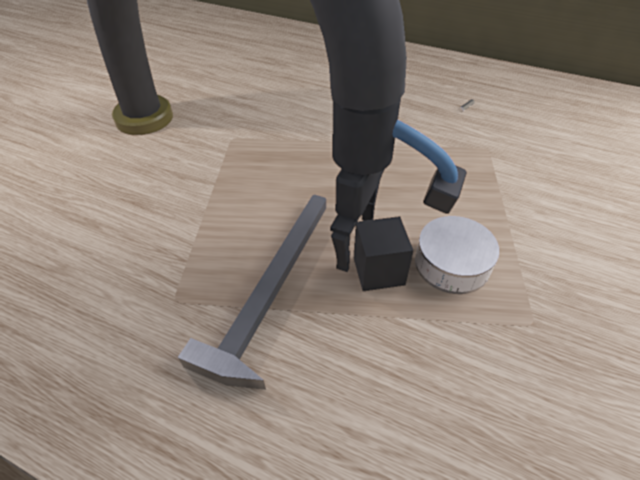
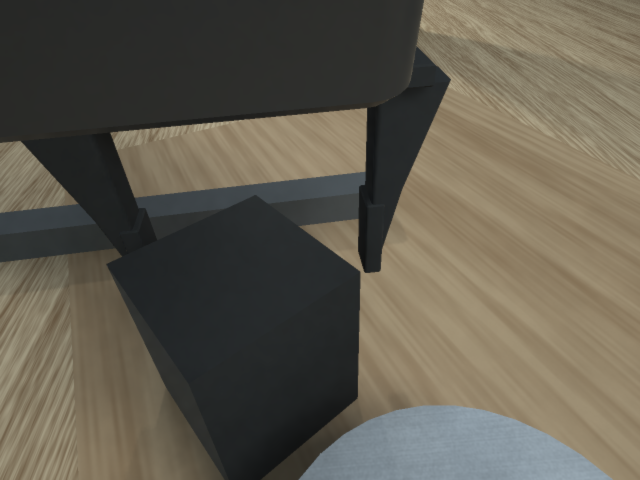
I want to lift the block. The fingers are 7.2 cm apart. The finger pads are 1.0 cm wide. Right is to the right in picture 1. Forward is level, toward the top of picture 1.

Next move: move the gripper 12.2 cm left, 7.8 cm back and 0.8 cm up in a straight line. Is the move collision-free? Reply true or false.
true
